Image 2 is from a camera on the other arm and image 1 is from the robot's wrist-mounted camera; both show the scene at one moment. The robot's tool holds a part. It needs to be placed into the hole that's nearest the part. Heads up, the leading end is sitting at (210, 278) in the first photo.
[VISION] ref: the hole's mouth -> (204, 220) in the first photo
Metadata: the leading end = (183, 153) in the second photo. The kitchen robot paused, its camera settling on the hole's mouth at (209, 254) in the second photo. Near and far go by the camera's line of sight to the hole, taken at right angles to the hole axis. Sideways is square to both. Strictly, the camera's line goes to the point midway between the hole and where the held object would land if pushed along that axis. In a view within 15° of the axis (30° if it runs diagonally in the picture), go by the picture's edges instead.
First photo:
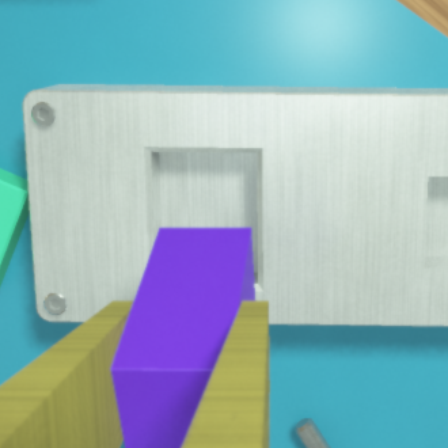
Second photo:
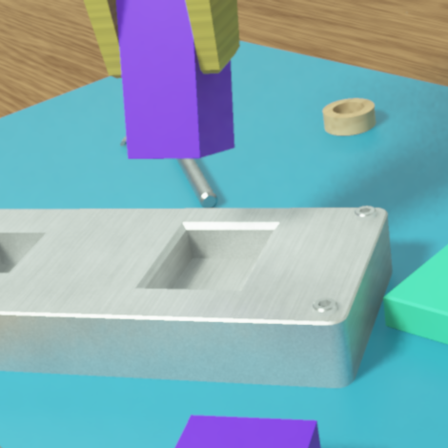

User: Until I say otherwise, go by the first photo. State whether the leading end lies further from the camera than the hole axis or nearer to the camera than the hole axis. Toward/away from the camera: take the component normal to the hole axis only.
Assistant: further

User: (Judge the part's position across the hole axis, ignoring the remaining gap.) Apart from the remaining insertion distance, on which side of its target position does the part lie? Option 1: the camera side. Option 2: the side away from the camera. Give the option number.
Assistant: 2

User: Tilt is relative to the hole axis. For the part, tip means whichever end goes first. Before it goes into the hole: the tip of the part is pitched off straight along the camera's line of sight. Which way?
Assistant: Toward the lens

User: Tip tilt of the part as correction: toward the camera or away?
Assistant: As correction, the tip should be tilted 17° away from the camera.

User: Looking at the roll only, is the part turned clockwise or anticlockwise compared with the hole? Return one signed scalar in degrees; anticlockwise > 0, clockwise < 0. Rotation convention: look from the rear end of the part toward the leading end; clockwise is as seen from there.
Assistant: 1

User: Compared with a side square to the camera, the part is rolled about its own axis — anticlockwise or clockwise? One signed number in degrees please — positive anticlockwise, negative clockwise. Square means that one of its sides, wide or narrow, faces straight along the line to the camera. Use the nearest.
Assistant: 14

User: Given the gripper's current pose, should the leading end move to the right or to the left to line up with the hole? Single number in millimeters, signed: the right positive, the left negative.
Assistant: -7.1

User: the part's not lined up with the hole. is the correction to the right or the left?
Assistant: to the left
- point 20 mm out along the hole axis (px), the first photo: (191, 242)
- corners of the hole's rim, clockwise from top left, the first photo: (149, 152), (256, 153), (257, 285), (154, 284)
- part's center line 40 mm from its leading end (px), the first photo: (178, 421)
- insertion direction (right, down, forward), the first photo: [0.00, -0.21, 0.98]
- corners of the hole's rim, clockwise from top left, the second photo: (185, 224), (273, 224), (237, 287), (141, 285)
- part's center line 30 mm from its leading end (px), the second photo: (175, 29)
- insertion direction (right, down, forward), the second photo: [0.15, 0.83, 0.54]
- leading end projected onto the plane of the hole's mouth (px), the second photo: (200, 242)
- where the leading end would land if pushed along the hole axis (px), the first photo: (224, 245)

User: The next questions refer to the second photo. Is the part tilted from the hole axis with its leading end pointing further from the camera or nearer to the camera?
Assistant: nearer

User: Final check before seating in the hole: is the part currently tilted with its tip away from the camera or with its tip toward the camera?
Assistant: It is tilted with its tip 17° toward the camera.
